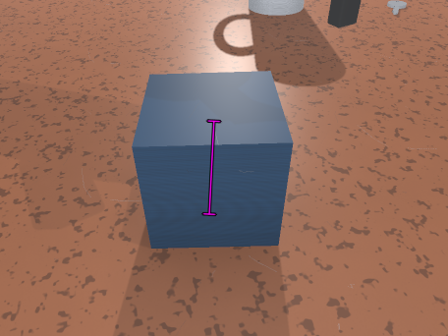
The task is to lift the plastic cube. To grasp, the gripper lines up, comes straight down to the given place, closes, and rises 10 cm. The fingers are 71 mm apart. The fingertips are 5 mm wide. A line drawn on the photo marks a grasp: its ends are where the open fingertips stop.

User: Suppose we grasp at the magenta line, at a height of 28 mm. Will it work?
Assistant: Yes.
